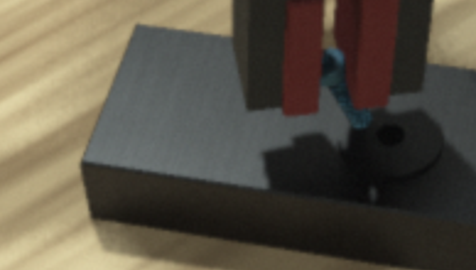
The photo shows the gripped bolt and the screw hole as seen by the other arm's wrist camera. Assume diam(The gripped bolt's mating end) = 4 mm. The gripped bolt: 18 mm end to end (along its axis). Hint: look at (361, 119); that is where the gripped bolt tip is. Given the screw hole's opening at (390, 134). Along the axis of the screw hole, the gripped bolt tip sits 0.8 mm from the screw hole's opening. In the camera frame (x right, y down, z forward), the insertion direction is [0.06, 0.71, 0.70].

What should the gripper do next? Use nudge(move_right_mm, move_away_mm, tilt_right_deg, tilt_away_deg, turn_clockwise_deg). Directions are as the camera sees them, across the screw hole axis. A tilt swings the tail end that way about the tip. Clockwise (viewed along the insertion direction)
nudge(5.0, -2.8, 19, 6, 0)
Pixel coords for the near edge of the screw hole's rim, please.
(390, 146)
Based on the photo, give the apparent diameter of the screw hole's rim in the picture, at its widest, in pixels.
29
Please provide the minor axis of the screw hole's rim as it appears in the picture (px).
22
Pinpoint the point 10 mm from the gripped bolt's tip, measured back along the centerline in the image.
(341, 87)
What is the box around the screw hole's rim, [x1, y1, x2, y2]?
[375, 123, 405, 146]
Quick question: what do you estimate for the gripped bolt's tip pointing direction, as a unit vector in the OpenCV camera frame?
[0.38, 0.59, 0.71]
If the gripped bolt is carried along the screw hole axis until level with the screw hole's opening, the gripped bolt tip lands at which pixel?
(361, 122)
